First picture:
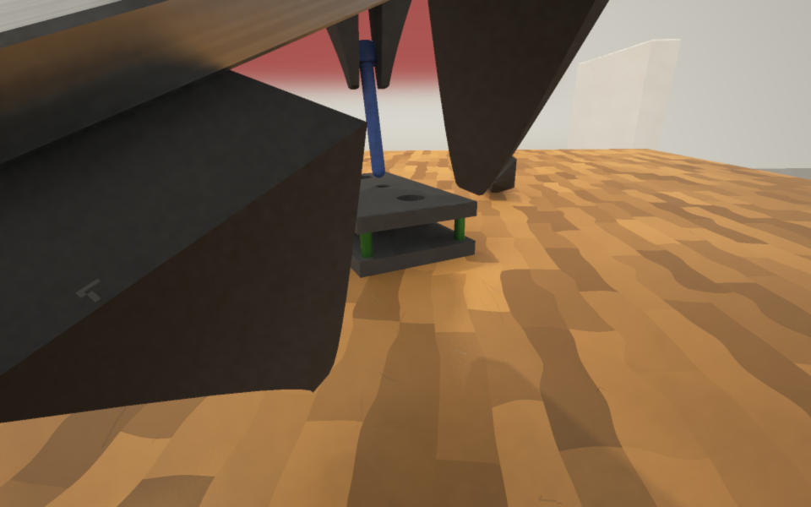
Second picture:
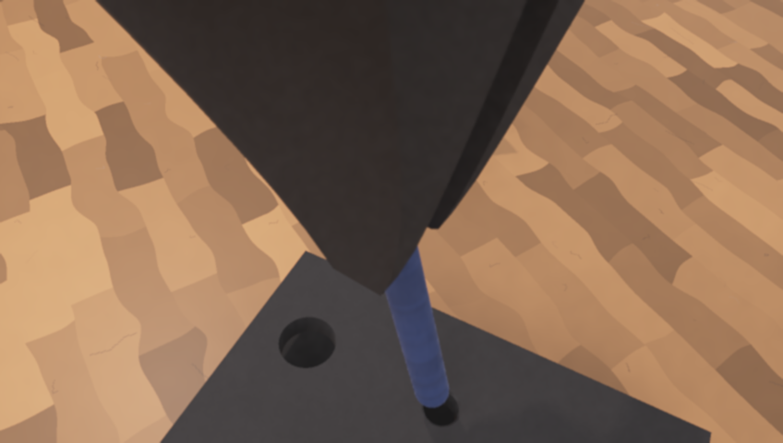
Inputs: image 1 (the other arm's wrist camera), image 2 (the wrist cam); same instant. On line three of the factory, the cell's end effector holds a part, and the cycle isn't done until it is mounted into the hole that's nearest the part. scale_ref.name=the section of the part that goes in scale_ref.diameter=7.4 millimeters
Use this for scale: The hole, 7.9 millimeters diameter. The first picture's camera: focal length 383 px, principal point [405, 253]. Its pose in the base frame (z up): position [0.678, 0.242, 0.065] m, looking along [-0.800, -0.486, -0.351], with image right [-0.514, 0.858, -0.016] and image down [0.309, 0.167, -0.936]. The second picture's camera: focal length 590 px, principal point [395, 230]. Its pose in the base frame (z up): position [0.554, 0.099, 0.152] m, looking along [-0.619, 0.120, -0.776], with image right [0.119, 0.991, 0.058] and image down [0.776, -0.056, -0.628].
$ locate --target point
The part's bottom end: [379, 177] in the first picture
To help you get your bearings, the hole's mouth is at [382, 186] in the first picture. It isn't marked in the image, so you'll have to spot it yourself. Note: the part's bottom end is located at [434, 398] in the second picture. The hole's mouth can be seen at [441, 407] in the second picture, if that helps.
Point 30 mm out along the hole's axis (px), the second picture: [460, 342]
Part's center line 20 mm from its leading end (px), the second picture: [419, 343]
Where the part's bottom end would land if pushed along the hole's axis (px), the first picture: [379, 185]
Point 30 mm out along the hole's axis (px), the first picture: [380, 128]
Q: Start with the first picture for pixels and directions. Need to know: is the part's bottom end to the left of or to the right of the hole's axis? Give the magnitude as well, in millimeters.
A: 1.6 mm left
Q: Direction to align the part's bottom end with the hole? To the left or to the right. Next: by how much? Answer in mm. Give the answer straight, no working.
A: 1.6 mm right
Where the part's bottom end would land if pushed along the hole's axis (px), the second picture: [431, 407]
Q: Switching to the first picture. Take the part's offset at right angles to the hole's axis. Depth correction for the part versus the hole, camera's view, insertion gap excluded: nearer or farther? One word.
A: nearer
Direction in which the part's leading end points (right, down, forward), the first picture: [0.11, 0.99, 0.09]
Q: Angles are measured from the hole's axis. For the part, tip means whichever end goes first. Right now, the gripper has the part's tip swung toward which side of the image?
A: Right
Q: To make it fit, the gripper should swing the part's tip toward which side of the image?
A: Left
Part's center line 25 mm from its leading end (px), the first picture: [374, 131]
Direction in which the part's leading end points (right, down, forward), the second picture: [0.18, 0.73, 0.66]
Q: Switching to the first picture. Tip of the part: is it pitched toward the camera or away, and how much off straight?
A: Toward, 16°
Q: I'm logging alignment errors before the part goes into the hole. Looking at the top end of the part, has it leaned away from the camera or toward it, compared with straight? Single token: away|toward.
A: away
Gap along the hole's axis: 4.5 mm
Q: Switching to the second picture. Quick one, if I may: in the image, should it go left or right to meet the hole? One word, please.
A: right
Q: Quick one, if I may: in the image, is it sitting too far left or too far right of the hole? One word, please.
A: left
